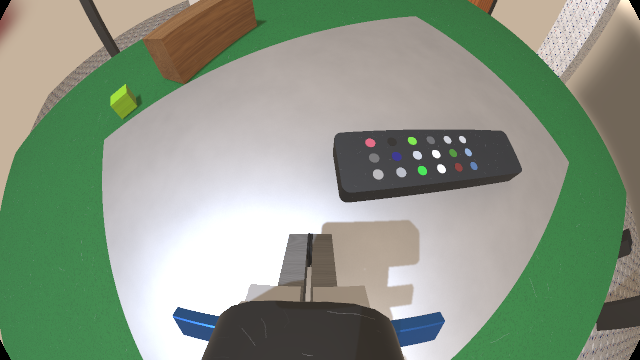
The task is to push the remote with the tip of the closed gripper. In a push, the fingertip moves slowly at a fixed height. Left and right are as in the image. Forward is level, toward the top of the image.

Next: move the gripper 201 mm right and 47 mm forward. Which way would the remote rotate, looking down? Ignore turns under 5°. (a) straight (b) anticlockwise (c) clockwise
a

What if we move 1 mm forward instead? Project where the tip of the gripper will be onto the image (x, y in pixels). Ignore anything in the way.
(310, 241)
